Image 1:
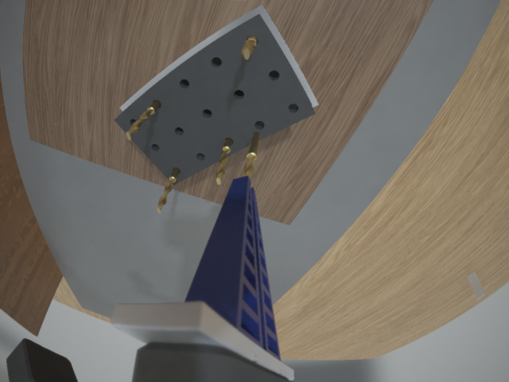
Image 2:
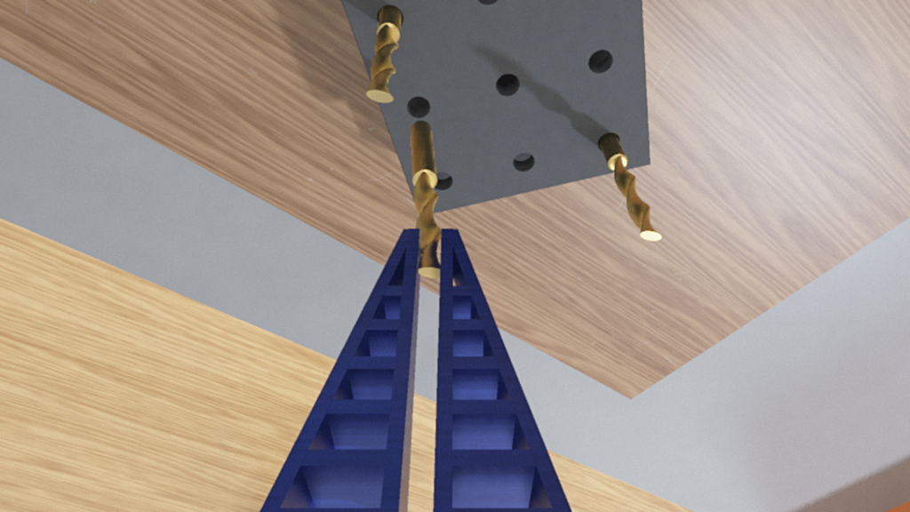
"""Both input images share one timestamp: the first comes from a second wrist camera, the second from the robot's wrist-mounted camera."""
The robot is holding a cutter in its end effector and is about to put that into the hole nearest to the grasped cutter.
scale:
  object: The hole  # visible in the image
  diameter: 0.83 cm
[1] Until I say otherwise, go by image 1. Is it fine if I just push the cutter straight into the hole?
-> Not yet. Swing the cutter's back end 3 degrees to the right, pivoting on its leading end. Shift the cutter 1.9 mm to the right. Then slide it straight in.
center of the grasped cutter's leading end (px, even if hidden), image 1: (256, 135)
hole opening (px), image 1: (259, 125)
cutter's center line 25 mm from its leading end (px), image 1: (253, 151)
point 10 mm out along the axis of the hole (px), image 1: (259, 130)
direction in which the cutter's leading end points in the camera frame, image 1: [0.10, -0.63, 0.77]
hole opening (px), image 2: (418, 107)
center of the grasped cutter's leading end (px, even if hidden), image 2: (420, 129)
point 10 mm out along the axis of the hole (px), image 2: (418, 121)
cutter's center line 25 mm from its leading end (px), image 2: (423, 167)
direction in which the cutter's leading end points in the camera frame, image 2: [-0.08, -0.61, 0.79]
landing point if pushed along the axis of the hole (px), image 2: (421, 103)
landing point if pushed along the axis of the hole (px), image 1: (257, 124)
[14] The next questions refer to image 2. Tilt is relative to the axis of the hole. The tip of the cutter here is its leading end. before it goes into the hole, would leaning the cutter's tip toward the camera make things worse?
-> no
